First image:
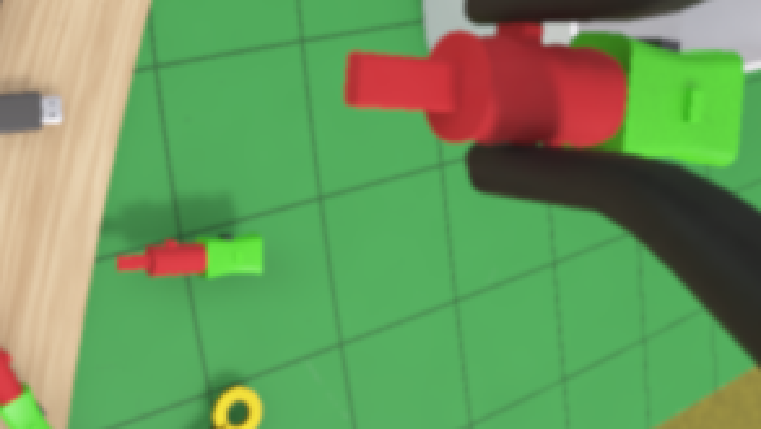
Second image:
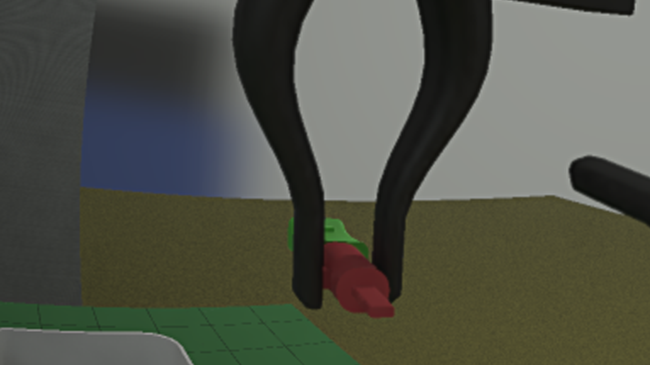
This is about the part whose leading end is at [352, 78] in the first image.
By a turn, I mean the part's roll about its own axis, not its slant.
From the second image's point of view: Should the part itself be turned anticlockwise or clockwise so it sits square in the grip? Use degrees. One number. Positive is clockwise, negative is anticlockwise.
-2
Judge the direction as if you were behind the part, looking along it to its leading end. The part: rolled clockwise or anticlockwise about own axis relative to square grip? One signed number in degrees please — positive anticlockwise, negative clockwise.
2
